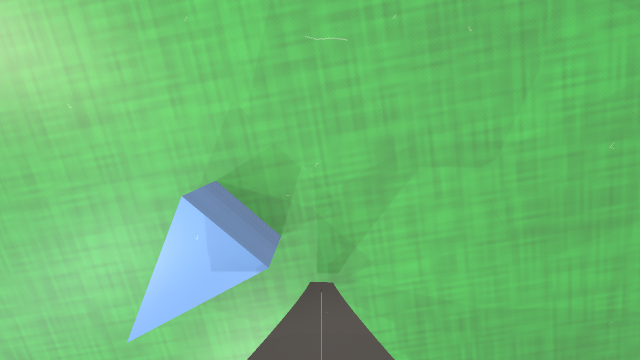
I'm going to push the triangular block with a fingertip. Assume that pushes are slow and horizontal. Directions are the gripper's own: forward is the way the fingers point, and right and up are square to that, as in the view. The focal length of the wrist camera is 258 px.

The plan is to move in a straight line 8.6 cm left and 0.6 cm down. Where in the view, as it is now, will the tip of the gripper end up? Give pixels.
(160, 299)

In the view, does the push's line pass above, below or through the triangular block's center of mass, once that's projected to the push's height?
Below it

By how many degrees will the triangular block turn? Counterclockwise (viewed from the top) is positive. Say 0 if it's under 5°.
-14
